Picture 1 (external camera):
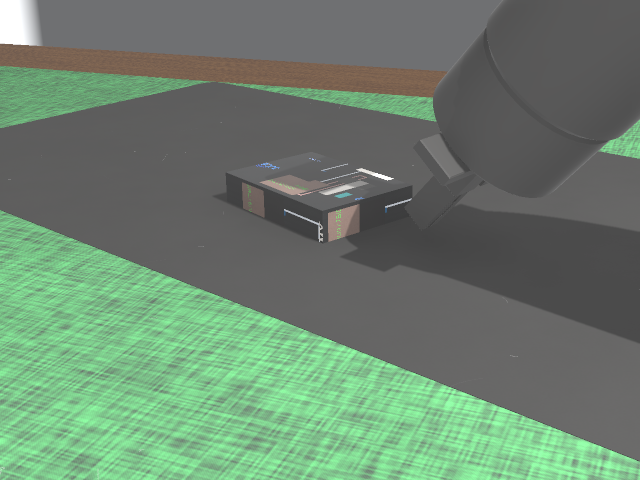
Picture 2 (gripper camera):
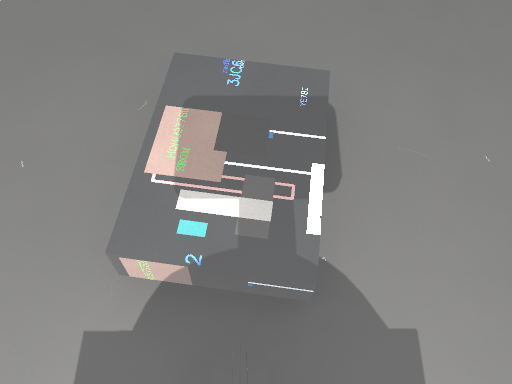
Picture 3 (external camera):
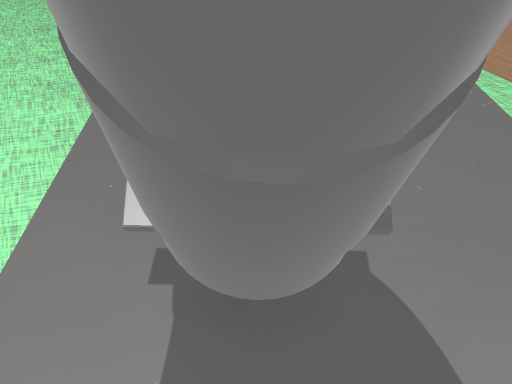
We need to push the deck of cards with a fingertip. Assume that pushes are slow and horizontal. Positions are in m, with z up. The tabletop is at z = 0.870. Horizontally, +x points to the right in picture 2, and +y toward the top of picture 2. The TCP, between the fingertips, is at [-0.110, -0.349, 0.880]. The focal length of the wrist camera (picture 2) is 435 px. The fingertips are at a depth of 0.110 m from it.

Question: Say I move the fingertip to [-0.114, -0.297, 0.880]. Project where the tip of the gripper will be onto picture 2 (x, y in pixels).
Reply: [231, 193]

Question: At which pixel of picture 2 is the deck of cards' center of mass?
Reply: [234, 163]

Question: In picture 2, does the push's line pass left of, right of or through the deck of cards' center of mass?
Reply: Through it

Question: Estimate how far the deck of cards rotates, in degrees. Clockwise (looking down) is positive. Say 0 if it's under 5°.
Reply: 0

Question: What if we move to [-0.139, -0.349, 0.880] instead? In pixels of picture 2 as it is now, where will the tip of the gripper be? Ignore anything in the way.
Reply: [124, 366]

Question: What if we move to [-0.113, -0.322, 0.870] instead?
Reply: [230, 279]
